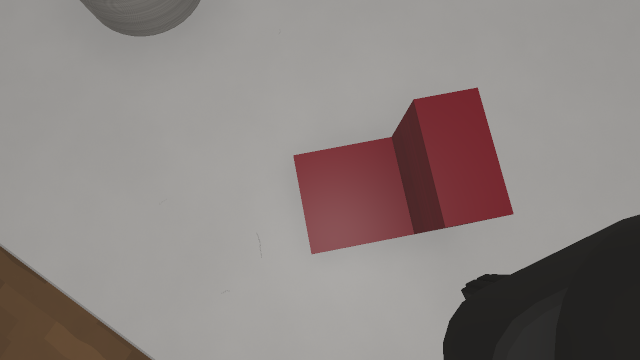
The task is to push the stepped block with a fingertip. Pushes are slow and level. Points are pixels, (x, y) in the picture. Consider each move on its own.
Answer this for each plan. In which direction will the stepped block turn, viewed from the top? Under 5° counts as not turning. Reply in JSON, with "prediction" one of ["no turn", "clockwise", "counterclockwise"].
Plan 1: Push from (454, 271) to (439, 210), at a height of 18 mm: {"prediction": "counterclockwise"}
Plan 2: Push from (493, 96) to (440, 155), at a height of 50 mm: {"prediction": "counterclockwise"}
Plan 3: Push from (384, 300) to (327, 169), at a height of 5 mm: {"prediction": "clockwise"}
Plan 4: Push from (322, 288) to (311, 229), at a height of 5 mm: {"prediction": "clockwise"}
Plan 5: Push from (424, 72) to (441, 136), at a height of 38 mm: {"prediction": "clockwise"}
